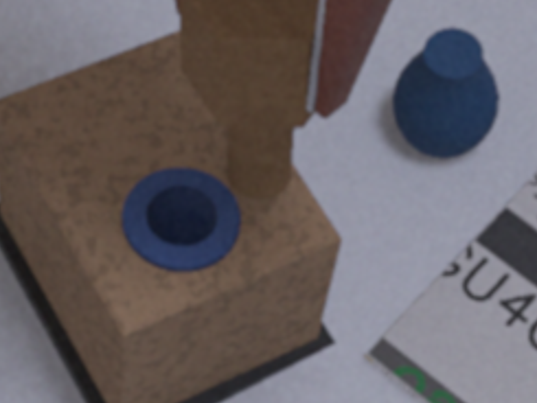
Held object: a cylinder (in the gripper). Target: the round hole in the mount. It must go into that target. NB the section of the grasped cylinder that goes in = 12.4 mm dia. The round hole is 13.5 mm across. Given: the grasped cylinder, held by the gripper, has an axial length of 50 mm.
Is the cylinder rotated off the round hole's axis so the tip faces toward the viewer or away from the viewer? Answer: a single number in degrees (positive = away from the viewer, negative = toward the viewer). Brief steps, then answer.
Tip at (258, 173)
30 mm back along its center line: (262, 66)
If it were straight, that would be at (273, 79)
The difference has a component of 11.9 px away from the viewer
At about 4.66 px/mm, that's 11.9 / 4.66 = 2.6 mm
Its tail end leans asin(2.6 / 30) = 5° that way, so its tip points toward the viewer
Final answer: -5
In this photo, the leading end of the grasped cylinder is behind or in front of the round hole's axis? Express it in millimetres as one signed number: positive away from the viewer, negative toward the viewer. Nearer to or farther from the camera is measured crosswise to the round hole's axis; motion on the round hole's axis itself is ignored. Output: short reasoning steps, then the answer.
Tip at (258, 173), round hole at (181, 215)
Gap along the axis ≈ 3.3 mm
Pushed straight in, it lands at (257, 182)
Its miss has a component of 42.0 px away from the viewer
Scale that way ≈ 4.46 px/mm
Offset = 42.0 / 4.46 = 9.4 mm
Final answer: 9.4
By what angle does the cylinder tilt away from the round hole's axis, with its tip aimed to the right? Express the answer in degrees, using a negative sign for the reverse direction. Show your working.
Tip at (258, 173)
30 mm back along its center line: (262, 66)
If it were straight, that would be at (273, 79)
The difference has a component of 12.0 px to the left
At about 5.75 px/mm, that's 12.0 / 5.75 = 2.1 mm
Its tail end leans asin(2.1 / 30) = 4° that way, so its tip points to the right
Final answer: 4
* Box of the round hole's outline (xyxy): [145, 185, 217, 246]
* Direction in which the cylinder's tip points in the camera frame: [-0.06, 0.54, 0.84]
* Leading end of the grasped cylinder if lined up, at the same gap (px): (182, 206)
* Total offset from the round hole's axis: 16.5 mm
